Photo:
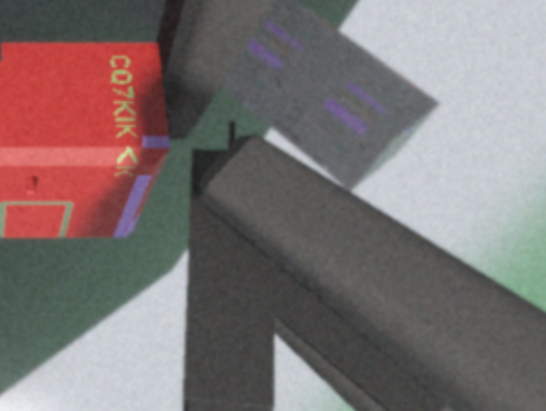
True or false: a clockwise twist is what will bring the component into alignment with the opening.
True
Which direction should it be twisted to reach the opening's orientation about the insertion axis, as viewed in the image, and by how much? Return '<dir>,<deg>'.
clockwise,12
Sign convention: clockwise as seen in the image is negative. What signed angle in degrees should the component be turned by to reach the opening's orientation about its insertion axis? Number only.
-12
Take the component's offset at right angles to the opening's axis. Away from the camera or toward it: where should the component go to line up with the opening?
Away from it
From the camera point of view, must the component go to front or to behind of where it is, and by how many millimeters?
To behind, 12.2 mm
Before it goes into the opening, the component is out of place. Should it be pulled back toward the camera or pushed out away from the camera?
Pushed out
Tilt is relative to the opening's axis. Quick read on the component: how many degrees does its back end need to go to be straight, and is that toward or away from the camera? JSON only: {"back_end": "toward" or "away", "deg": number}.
{"back_end": "away", "deg": 12}
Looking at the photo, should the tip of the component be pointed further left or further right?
It should be pointed further left.
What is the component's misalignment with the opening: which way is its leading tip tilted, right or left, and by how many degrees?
Right, 9 degrees
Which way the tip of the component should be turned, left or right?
It should be turned to the left.
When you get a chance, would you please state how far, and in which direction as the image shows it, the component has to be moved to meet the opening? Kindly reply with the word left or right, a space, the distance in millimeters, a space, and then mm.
left 25.2 mm
